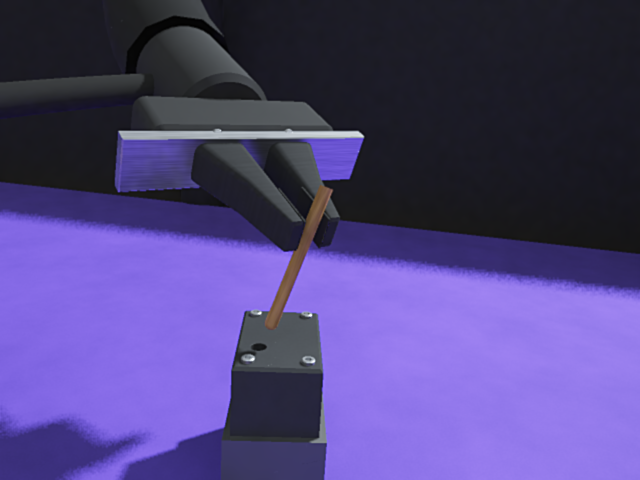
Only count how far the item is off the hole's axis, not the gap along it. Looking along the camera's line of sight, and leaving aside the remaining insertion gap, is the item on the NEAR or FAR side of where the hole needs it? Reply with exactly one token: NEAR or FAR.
NEAR

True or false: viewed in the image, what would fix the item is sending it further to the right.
False

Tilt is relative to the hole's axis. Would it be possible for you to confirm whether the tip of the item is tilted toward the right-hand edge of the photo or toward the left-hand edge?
It is tilted toward the left-hand edge.

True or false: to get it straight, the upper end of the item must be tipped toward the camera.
True

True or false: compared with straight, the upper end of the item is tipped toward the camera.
False
